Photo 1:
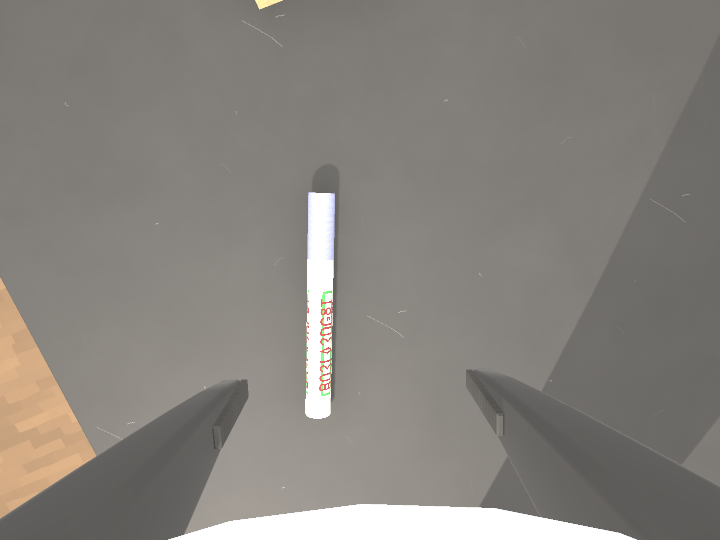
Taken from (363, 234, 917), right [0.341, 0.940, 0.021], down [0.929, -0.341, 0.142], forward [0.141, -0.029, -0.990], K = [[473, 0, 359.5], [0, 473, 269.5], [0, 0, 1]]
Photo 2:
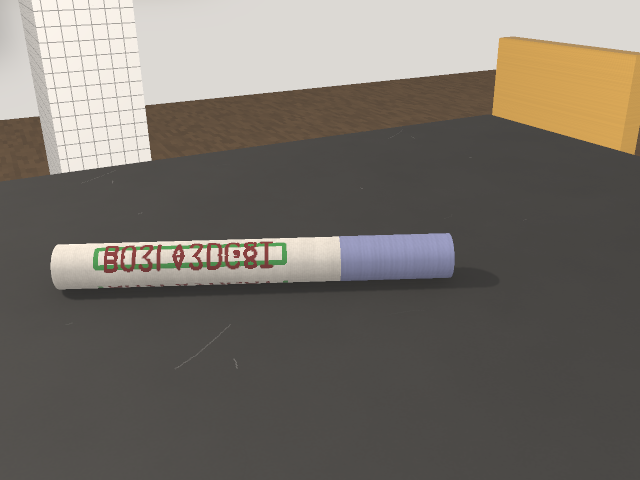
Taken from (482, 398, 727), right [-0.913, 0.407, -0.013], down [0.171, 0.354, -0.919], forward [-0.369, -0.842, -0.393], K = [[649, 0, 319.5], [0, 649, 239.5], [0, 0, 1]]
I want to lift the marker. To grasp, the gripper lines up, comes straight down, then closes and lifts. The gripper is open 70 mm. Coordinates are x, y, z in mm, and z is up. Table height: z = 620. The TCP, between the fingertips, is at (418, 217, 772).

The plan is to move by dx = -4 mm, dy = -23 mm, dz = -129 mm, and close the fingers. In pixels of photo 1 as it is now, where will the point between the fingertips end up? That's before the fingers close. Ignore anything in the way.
(315, 307)

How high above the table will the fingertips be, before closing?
23 mm

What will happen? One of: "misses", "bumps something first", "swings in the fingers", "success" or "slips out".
misses
